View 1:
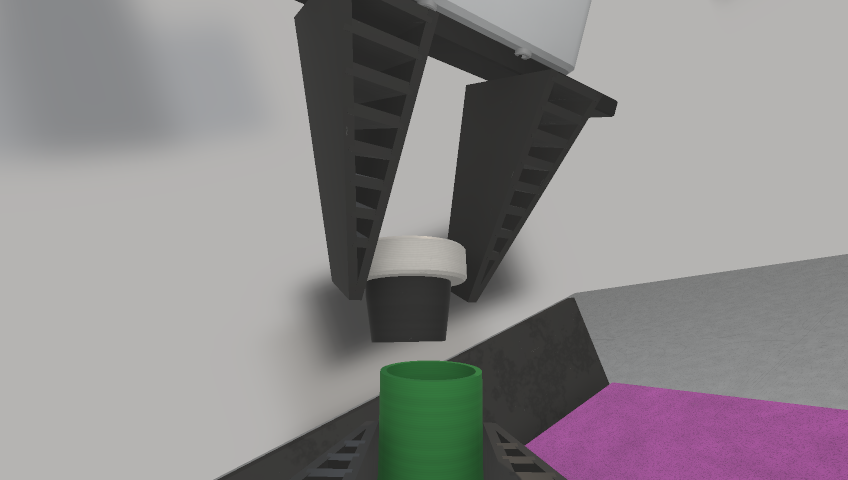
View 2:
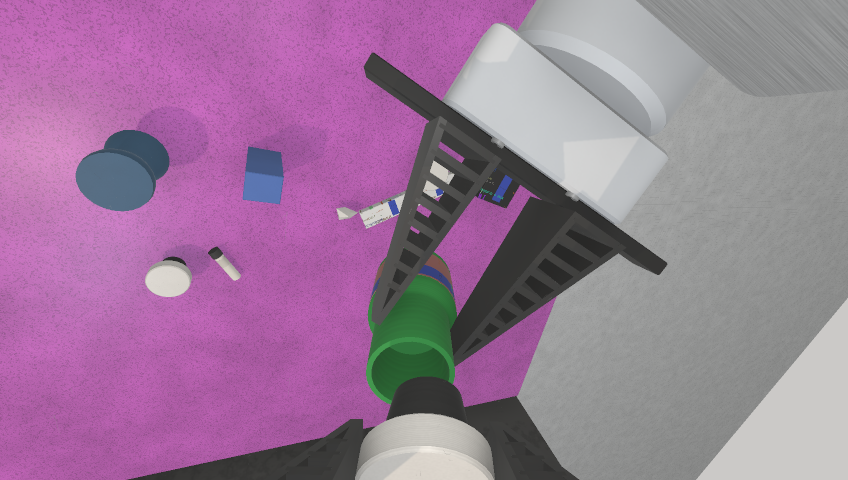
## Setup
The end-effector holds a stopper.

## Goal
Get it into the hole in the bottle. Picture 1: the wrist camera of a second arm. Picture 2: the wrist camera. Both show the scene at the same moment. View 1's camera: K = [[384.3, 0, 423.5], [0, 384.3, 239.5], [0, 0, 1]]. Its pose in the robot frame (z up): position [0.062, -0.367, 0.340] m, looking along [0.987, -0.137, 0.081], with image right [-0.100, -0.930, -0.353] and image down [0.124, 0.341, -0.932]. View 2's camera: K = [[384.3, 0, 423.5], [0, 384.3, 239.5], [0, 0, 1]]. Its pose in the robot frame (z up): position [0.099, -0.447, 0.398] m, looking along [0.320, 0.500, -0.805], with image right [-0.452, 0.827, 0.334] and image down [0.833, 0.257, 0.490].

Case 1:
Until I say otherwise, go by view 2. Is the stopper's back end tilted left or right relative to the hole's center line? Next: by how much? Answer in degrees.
3 deg left
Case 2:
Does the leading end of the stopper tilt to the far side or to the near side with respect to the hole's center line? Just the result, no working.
near side
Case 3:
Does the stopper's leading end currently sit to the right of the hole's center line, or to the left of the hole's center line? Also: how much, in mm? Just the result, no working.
5.9 mm right
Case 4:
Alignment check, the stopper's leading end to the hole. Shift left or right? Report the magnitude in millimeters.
5.9 mm left
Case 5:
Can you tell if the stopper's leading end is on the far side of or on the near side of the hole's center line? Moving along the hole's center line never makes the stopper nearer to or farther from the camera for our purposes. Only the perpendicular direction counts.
far side
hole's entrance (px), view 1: (431, 369)
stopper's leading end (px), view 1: (408, 341)
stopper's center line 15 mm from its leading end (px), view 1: (408, 293)
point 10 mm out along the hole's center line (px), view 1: (431, 336)
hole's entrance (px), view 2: (410, 374)
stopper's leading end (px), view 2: (427, 400)
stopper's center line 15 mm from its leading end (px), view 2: (426, 442)
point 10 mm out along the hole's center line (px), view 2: (409, 395)
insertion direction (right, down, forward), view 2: [-0.01, -0.37, 0.93]
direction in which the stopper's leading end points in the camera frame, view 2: [0.04, -0.48, 0.88]
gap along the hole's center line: 8.3 mm
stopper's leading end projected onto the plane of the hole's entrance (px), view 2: (427, 382)
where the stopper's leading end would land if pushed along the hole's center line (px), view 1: (408, 369)
